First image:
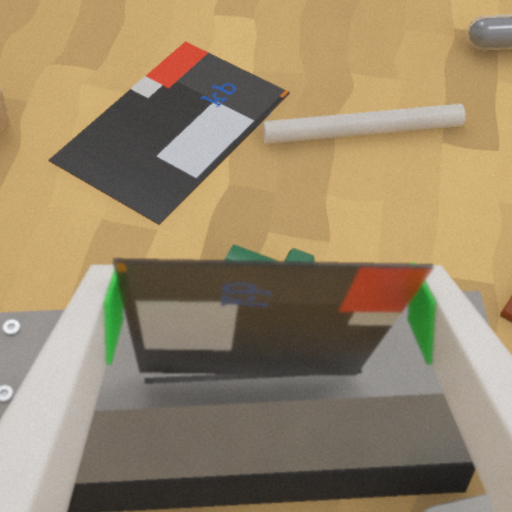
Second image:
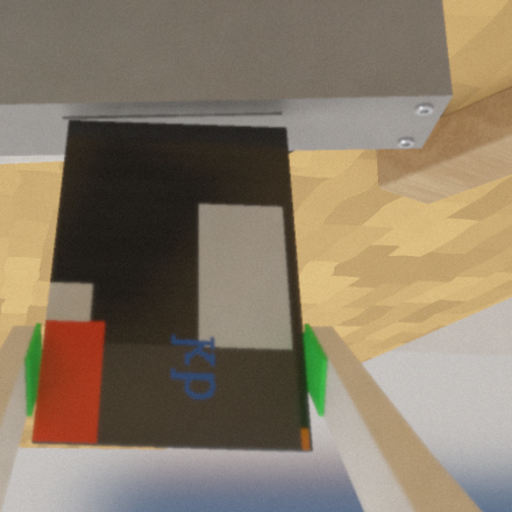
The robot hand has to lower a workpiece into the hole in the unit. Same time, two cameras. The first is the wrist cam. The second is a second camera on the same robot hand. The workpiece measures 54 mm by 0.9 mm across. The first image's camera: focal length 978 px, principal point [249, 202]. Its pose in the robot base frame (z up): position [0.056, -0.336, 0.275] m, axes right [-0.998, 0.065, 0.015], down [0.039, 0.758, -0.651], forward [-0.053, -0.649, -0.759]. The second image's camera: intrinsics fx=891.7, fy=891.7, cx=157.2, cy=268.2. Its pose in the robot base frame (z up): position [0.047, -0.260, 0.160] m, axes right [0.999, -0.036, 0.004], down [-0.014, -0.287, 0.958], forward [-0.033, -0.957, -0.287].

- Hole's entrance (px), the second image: [171, 115]

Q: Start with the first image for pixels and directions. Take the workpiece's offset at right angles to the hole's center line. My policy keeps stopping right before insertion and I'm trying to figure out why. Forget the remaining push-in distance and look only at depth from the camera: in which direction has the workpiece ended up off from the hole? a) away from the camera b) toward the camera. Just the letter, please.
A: b

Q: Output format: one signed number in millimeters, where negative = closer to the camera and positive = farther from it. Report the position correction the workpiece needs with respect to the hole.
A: 0.9
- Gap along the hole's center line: 2.7 mm
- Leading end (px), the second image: [177, 124]

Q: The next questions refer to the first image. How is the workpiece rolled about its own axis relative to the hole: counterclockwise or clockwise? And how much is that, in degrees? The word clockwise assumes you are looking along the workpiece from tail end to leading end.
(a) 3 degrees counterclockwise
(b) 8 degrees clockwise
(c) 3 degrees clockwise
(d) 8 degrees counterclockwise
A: c

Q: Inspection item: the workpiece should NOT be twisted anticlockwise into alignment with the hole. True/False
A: False
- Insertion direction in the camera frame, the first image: [-0.01, 0.65, 0.76]
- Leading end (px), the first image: [248, 372]
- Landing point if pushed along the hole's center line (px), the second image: [177, 114]
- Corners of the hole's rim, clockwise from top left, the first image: [146, 377], [359, 367], [360, 373], [146, 384]

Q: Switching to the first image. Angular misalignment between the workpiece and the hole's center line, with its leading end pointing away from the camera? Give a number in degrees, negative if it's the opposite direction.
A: 18
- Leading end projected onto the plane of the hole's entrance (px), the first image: [248, 378]

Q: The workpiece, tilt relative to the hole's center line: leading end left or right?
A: Left

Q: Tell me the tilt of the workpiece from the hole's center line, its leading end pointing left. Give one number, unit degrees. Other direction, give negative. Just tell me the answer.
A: 3
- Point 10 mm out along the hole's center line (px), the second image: [172, 152]

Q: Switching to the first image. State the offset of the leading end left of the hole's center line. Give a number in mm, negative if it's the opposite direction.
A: 1.4
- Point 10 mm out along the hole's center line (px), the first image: [254, 354]
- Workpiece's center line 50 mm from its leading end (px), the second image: [174, 291]
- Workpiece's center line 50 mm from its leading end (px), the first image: [261, 319]
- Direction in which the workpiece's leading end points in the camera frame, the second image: [0.03, -0.82, 0.58]
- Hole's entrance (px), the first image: [253, 375]

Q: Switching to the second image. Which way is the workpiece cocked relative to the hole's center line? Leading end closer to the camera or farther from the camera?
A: Farther

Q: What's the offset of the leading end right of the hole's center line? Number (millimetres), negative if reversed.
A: 1.5
